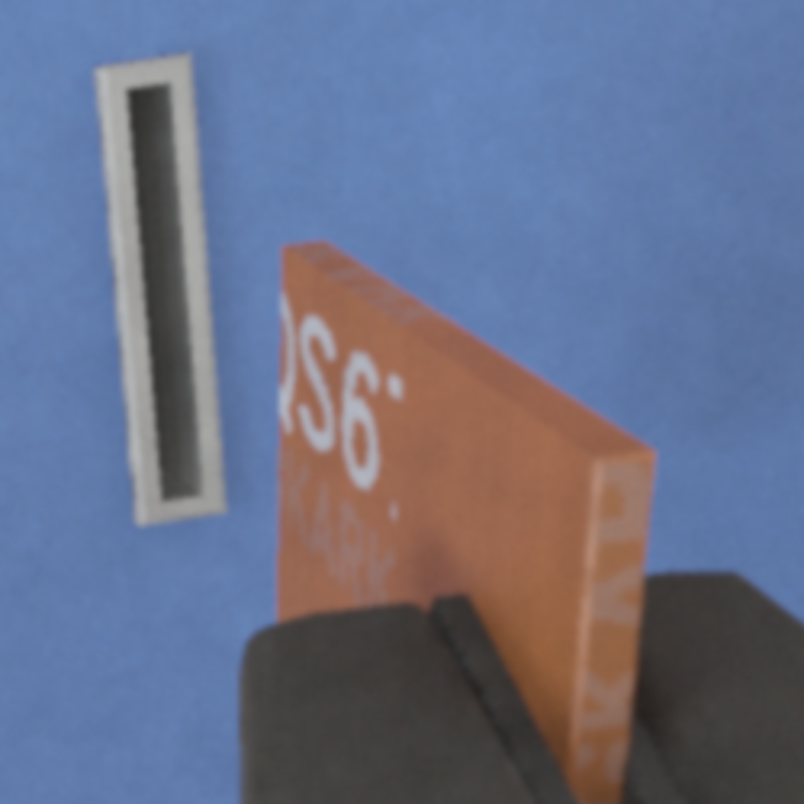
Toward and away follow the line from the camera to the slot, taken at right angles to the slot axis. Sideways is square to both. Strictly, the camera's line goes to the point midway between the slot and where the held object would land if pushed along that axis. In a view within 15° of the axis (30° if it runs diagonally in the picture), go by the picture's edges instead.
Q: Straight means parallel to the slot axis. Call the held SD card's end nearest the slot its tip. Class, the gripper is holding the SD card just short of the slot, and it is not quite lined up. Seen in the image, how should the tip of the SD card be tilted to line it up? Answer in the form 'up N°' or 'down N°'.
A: down 7°

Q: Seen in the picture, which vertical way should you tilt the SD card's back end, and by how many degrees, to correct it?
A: Up, 7°

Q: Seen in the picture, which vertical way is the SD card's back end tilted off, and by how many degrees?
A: Down, 7°

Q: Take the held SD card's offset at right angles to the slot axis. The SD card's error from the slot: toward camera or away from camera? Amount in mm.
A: Away from camera, 6.2 mm.

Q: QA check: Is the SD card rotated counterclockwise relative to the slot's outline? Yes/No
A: No

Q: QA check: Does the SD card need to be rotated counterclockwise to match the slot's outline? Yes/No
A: Yes

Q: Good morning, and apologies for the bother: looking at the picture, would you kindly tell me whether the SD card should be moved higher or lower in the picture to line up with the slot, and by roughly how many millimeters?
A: Higher, by 4.9 mm

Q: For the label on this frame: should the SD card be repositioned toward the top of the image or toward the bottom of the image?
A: Top

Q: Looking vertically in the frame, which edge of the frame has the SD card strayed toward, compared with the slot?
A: The bottom edge

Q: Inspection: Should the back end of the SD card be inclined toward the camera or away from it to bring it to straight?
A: The back end should be inclined 5° toward the camera.

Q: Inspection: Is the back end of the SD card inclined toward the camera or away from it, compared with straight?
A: The back end is inclined 5° away from the camera.
